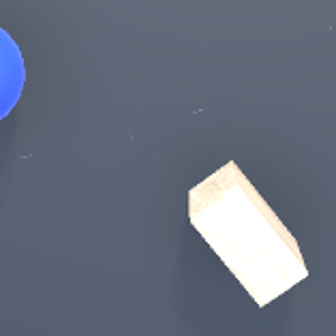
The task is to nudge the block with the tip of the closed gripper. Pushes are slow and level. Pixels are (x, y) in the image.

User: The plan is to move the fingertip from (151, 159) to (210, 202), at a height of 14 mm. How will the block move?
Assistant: It slides along with almost no turn.
